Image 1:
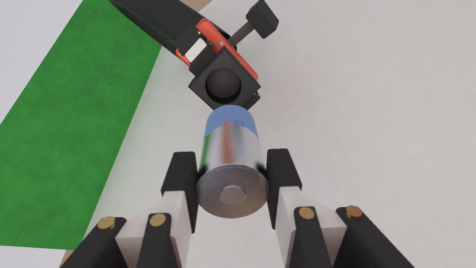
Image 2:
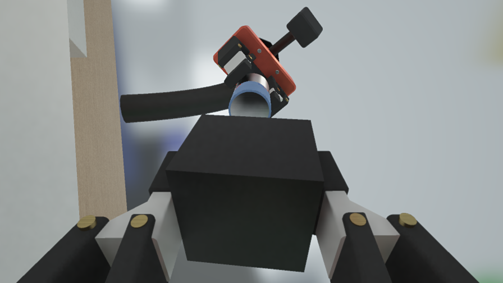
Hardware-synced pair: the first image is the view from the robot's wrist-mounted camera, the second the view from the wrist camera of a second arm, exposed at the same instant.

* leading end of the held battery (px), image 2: [249, 110]
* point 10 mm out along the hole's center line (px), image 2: [259, 148]

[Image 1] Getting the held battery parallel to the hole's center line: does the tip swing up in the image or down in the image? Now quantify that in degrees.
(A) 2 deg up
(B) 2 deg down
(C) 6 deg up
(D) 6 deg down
D
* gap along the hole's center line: 69.2 mm

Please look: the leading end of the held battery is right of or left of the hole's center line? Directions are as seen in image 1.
right

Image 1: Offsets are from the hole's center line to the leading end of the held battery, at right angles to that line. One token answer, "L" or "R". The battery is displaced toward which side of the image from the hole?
R
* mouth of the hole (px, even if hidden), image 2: [258, 159]
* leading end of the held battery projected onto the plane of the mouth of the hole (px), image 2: [234, 167]

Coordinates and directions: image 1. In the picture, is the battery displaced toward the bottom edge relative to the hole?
Yes

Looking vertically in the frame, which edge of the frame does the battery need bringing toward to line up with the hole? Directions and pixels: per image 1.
The top edge

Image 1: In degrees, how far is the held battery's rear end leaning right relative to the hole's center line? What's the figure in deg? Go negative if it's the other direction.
-1

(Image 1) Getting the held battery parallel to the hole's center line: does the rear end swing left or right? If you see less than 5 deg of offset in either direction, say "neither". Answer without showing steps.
neither
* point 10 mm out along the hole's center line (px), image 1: [223, 88]
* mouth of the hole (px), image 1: [223, 86]
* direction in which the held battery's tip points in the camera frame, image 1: [-0.05, -0.51, 0.86]
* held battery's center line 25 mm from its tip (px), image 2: [251, 101]
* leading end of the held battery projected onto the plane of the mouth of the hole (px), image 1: [228, 99]
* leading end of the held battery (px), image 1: [230, 127]

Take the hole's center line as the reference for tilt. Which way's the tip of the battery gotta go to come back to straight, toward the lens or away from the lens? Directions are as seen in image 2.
Away

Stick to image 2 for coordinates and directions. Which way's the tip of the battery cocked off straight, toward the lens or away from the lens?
Toward

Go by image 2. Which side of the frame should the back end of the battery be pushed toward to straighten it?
Right

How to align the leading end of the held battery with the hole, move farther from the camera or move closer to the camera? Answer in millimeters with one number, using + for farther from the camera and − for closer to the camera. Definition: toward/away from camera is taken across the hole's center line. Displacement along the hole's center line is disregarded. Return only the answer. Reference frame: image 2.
-7.6

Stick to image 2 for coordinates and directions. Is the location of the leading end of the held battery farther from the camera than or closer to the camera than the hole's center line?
farther
